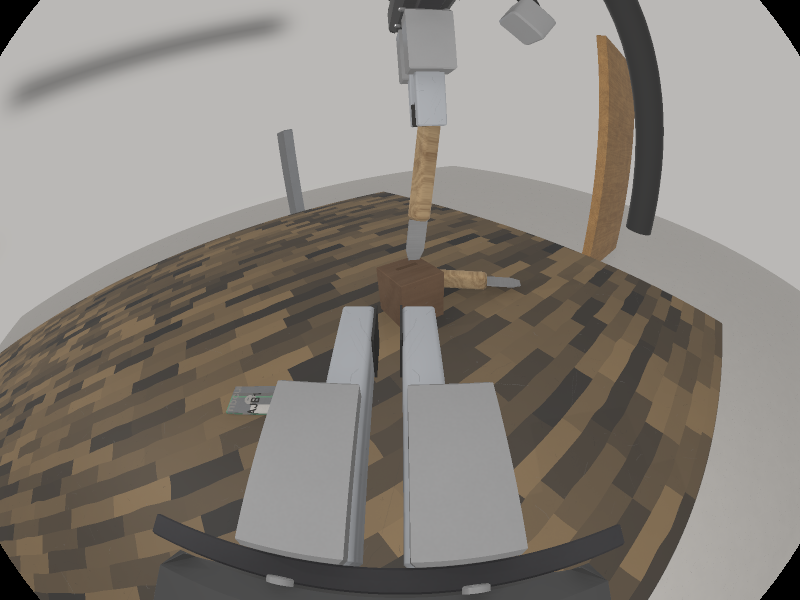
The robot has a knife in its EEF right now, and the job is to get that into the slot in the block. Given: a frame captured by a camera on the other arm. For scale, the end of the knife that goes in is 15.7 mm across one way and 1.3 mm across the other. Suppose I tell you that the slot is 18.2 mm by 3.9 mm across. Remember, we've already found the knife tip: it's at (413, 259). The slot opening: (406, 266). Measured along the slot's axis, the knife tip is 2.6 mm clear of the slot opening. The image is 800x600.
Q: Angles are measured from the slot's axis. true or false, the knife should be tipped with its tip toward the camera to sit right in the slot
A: false
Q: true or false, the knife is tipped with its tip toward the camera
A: true
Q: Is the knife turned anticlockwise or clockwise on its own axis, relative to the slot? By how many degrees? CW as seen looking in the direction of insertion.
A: clockwise, 2°
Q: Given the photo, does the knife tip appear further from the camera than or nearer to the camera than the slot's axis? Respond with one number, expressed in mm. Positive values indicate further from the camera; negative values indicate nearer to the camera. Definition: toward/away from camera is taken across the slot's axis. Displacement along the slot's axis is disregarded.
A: +5.7
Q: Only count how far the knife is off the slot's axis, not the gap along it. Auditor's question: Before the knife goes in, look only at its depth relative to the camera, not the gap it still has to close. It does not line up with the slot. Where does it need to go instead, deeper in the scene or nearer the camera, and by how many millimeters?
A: Nearer the camera, 5.7 mm
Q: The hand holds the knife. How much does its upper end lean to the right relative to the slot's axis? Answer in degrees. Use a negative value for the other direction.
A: +9
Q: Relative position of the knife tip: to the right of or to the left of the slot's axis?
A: right
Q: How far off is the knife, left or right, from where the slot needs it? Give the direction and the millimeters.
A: 5.8 mm right
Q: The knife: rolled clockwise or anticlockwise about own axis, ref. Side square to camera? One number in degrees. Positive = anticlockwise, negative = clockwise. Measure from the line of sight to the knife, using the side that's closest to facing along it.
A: +33
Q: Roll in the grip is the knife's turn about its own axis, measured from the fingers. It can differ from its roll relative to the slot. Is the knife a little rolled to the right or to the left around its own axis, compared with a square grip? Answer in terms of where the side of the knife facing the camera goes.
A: right
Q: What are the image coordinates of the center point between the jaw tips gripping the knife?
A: (427, 126)
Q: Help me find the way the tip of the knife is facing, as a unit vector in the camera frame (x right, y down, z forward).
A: [-0.10, 0.90, 0.42]
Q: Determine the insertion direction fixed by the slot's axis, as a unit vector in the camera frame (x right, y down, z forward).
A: [0.06, 0.84, 0.54]
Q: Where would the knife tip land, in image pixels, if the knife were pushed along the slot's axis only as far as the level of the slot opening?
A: (413, 262)
